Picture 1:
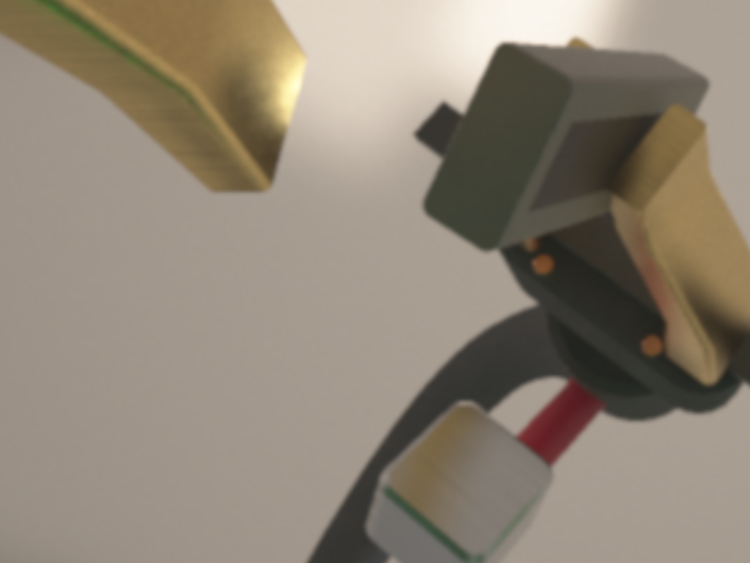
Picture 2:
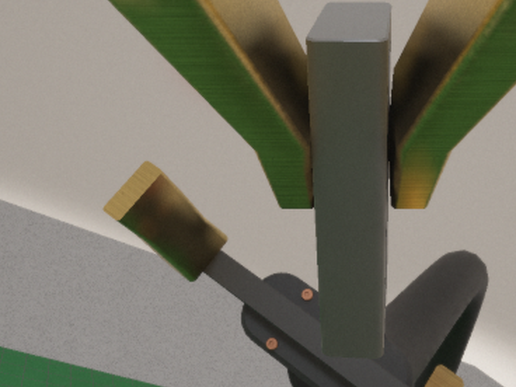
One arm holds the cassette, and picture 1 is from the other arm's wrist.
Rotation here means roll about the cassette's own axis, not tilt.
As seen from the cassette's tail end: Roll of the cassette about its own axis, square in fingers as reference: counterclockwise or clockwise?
Clockwise

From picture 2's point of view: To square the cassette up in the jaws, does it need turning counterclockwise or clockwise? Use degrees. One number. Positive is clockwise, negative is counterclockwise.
-5

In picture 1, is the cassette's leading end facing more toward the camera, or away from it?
Toward

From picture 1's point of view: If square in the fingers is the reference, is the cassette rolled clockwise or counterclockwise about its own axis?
Counterclockwise
